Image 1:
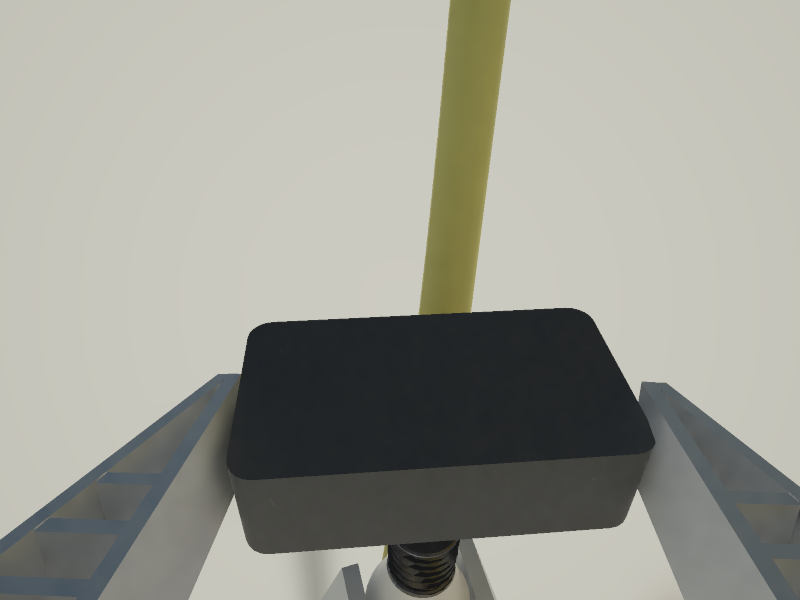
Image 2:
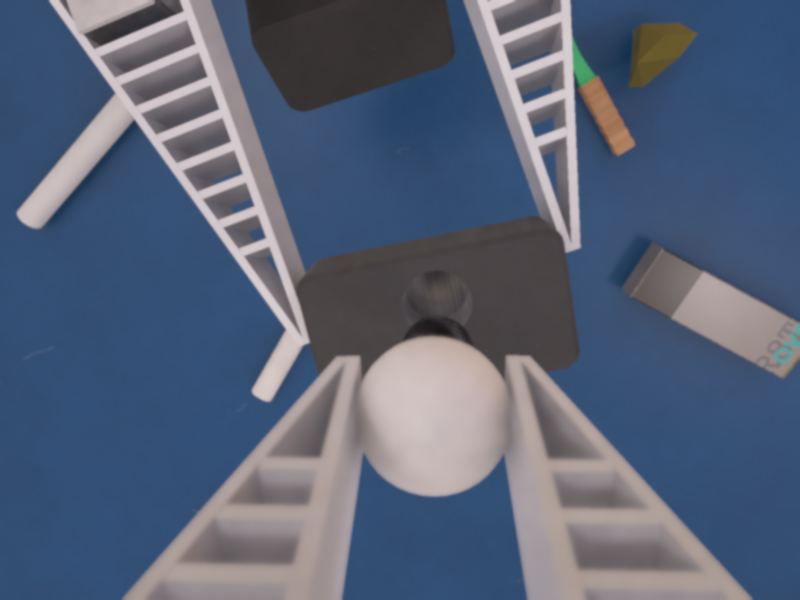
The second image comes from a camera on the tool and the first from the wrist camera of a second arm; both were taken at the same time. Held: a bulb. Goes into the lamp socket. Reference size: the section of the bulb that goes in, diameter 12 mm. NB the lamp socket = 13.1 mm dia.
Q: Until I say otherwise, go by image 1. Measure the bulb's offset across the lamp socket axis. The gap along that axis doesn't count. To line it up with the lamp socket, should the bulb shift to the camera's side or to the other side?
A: the camera's side
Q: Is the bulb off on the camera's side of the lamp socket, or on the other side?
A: the other side
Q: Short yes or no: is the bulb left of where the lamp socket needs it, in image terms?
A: Yes
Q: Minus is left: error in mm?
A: -1 mm
